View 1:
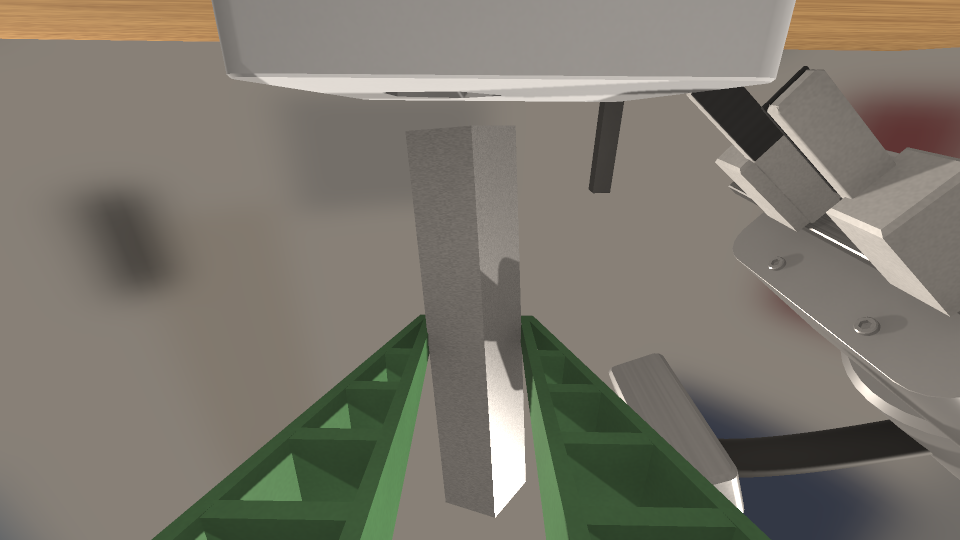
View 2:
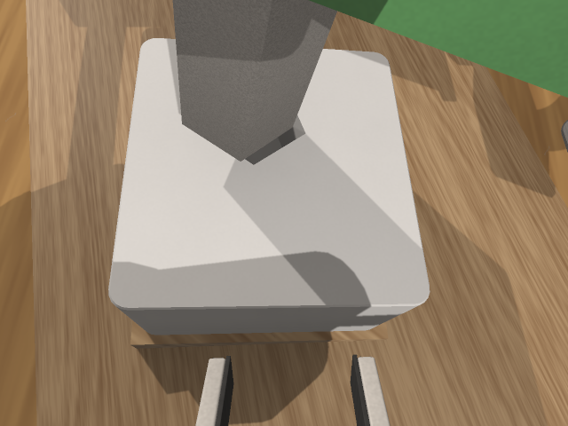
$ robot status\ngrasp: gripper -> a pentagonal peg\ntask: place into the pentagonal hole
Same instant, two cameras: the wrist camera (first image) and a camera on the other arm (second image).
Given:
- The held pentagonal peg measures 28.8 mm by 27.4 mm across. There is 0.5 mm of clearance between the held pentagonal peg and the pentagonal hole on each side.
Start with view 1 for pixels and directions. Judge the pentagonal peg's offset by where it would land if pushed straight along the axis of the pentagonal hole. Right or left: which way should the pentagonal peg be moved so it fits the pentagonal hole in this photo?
left
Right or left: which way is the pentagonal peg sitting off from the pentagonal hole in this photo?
right
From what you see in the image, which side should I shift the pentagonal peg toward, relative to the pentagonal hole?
The left
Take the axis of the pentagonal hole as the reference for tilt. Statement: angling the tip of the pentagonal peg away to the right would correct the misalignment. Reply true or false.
true
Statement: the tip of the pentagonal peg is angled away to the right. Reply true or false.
false
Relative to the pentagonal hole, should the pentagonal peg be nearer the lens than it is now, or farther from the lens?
Nearer
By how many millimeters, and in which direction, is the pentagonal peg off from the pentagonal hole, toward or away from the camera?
4.2 mm away from the camera
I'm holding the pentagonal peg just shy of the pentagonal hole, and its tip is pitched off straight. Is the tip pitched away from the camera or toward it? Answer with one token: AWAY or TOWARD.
AWAY
